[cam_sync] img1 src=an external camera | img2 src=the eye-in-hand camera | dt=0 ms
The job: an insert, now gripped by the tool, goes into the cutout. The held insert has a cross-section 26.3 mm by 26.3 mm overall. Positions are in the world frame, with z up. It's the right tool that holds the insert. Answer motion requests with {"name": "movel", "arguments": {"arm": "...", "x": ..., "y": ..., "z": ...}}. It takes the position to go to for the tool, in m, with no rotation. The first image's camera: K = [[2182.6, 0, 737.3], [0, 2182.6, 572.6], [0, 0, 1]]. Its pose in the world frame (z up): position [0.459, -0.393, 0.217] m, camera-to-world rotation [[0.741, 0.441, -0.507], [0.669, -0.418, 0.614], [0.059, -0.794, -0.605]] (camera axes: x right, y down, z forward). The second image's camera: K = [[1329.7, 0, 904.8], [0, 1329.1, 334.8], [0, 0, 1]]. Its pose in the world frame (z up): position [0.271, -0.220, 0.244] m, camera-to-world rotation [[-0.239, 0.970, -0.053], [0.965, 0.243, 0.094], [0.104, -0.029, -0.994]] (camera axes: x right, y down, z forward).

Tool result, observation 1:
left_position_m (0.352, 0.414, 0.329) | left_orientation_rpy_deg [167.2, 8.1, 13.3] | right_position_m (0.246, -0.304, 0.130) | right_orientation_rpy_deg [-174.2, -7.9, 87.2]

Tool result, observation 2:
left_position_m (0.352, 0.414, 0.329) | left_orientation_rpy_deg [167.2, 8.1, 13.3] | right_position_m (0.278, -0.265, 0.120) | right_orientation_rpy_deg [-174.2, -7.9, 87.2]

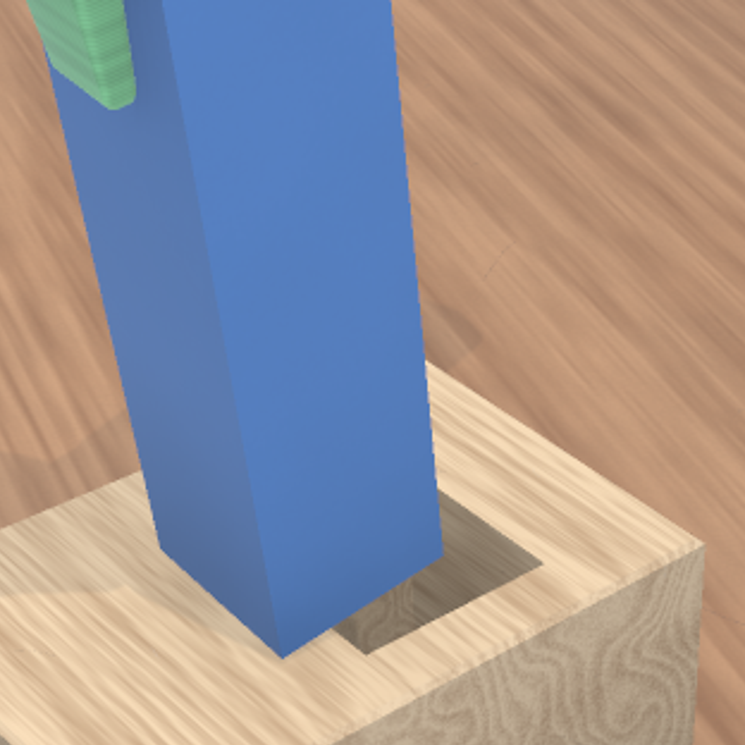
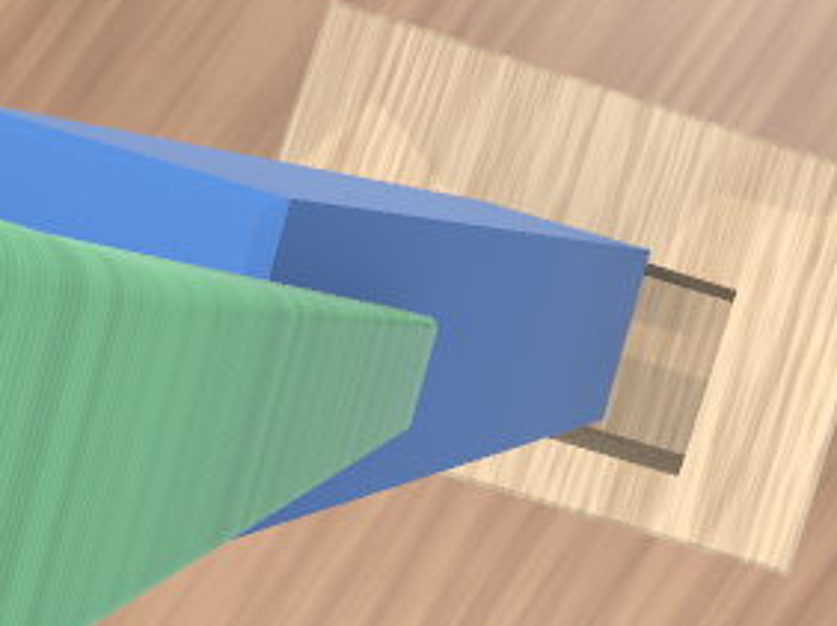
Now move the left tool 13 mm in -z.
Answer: {"name": "movel", "arguments": {"arm": "left", "x": 0.352, "y": 0.414, "z": 0.316}}

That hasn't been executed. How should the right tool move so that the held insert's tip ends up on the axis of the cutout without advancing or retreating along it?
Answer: {"name": "movel", "arguments": {"arm": "right", "x": 0.282, "y": -0.254, "z": 0.120}}

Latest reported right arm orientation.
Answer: [-174.2, -7.9, 87.2]

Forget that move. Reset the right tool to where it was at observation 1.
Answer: {"name": "movel", "arguments": {"arm": "right", "x": 0.246, "y": -0.304, "z": 0.130}}
